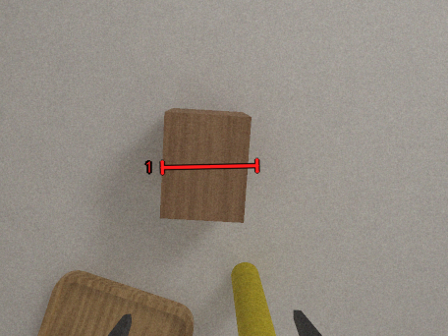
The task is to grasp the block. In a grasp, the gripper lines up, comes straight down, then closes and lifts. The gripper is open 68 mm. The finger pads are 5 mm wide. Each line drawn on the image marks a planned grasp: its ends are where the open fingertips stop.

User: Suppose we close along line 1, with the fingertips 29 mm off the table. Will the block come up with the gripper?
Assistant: Yes.
